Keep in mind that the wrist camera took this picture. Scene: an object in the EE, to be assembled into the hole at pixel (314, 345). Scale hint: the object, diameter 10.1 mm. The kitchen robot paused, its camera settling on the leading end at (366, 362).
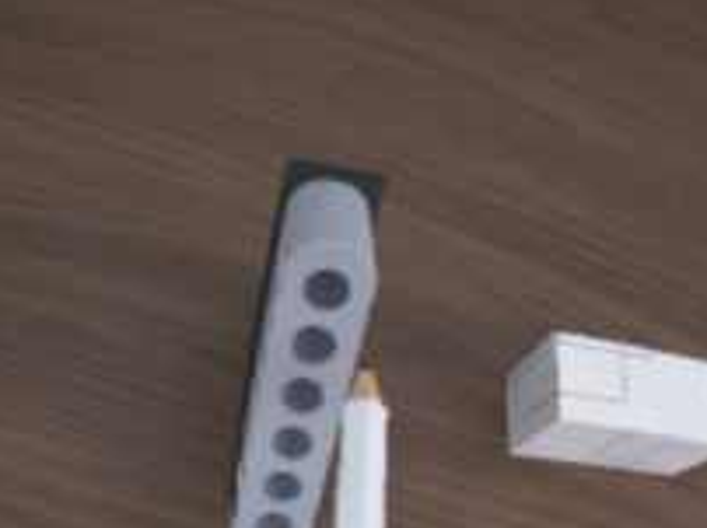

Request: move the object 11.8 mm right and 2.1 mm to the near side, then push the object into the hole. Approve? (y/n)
No. That move goes the wrong way. Swing the object's rear end 4° right and 14° to the near side, pivoting on its leading end. Move the object 11.8 mm left and 2.1 mm to the near side. Then guide it straight in.
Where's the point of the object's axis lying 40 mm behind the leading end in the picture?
(359, 506)
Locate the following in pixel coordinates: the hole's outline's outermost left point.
(290, 346)
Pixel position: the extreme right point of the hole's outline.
(337, 344)
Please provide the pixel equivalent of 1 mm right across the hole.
4.3
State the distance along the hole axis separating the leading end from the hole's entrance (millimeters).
4.9 mm
